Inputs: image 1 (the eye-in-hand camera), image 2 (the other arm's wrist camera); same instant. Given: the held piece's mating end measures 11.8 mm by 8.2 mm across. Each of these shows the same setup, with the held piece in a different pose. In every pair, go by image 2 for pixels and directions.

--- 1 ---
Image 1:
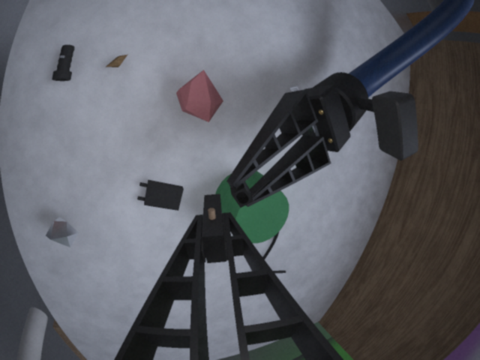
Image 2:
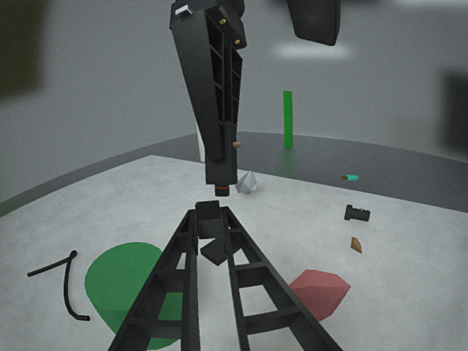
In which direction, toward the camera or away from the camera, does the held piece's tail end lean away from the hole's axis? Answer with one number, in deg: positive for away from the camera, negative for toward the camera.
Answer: -2
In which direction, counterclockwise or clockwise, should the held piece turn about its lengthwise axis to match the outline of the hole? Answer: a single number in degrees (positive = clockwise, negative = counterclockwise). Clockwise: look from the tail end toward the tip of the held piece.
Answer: -27
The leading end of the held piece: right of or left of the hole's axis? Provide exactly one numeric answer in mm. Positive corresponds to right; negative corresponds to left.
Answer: +11
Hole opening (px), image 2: (207, 202)

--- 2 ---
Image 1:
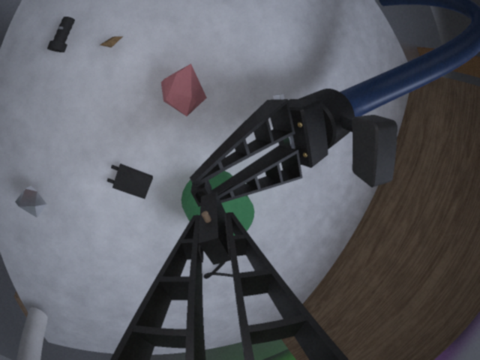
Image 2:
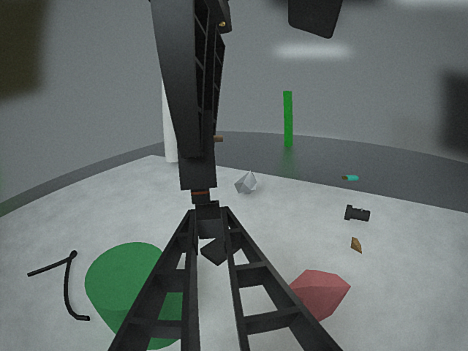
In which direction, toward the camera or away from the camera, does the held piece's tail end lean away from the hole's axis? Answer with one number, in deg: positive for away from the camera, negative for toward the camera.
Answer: 0
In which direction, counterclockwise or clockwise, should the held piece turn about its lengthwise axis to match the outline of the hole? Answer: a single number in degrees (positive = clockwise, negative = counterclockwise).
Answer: 0
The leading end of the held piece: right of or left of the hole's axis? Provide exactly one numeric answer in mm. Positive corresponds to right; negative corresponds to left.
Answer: -4
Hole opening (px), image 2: (207, 202)
